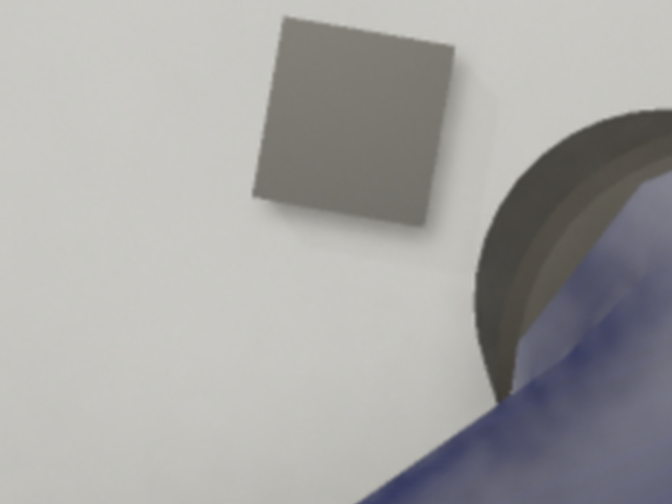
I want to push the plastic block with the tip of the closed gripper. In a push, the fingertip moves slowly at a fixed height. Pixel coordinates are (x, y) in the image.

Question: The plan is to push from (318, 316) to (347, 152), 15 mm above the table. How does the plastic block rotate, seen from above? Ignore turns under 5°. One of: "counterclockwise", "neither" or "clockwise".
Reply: neither
